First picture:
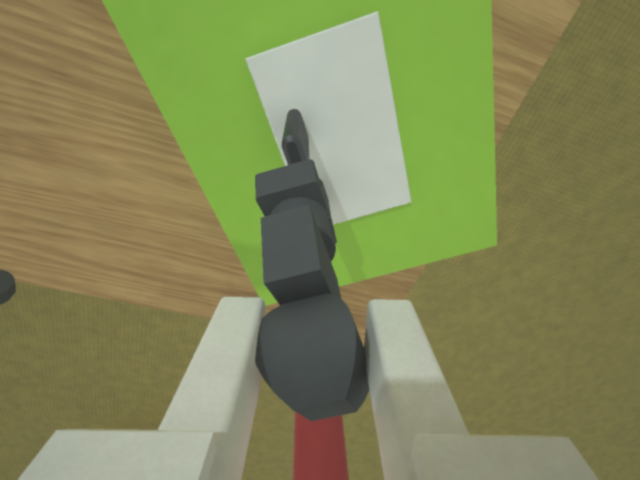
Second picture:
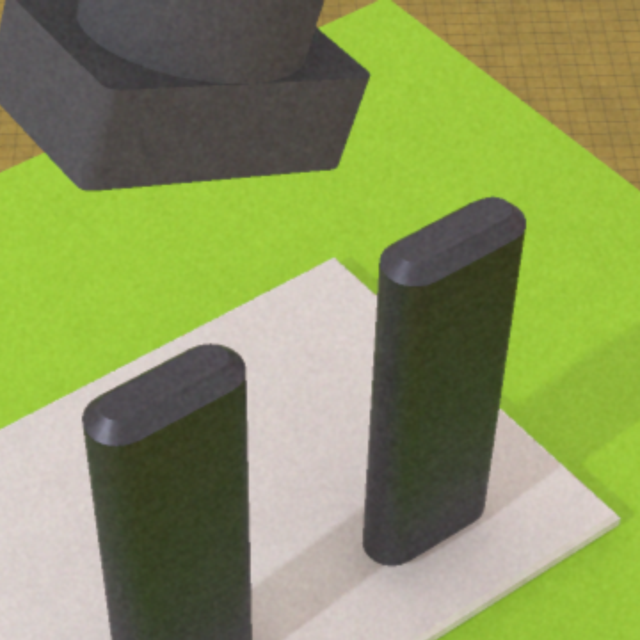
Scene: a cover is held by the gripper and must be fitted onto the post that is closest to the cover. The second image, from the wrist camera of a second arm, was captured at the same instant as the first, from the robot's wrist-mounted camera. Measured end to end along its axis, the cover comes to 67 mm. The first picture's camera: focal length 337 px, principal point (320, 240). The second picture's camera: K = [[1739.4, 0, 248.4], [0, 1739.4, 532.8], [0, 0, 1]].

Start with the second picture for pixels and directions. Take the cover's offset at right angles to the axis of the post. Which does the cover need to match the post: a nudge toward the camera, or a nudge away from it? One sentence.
It needs a nudge toward the camera.
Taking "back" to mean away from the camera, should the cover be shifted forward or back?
forward
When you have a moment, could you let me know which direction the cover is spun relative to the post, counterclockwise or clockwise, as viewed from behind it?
Clockwise
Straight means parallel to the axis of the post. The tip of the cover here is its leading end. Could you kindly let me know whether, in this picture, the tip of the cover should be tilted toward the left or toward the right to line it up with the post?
The tip should be tilted toward the right.
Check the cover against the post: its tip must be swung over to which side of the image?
Right
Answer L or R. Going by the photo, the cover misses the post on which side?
R
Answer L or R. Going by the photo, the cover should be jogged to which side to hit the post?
L
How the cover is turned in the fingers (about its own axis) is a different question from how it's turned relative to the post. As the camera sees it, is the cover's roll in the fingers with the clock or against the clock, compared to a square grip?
against the clock
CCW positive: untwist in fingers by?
-13.9°
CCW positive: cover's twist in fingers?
+13.9°
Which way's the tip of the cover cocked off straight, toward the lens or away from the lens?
Toward
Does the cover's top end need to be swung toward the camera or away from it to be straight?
The top end needs to be swung toward the camera.
